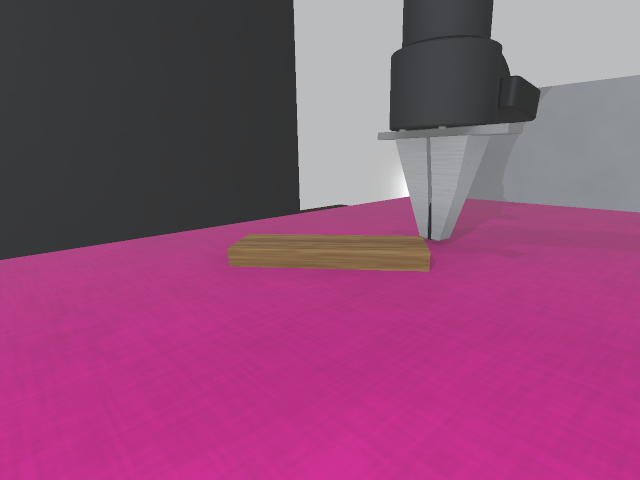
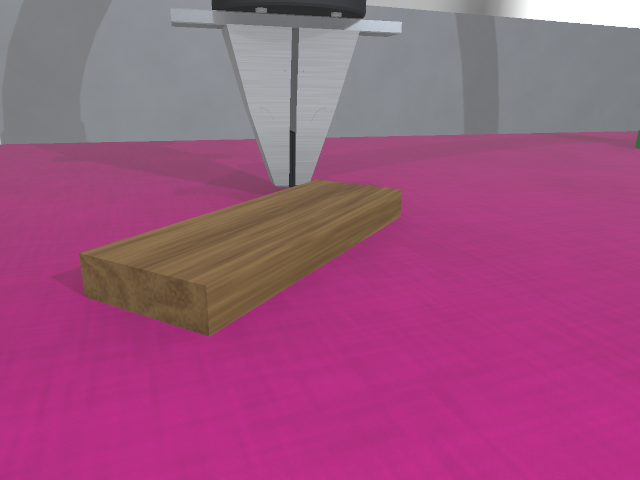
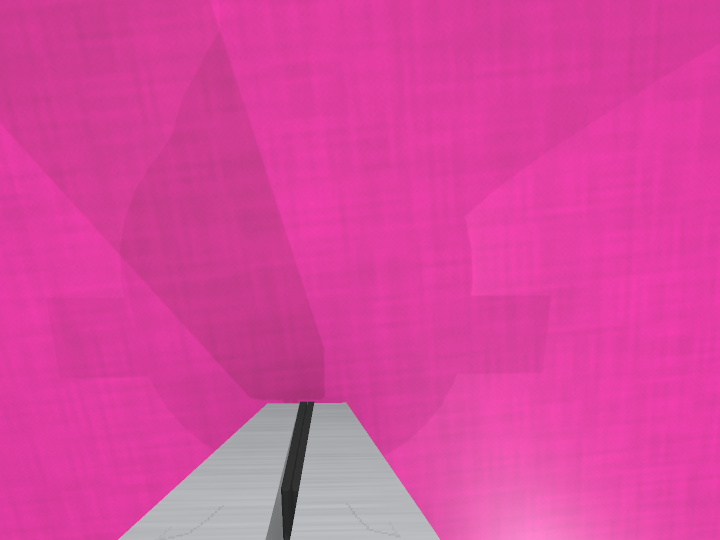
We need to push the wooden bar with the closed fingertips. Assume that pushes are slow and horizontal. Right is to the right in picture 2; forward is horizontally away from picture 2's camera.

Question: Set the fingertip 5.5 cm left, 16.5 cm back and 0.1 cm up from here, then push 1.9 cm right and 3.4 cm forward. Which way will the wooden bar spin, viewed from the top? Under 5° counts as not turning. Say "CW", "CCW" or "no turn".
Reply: no turn
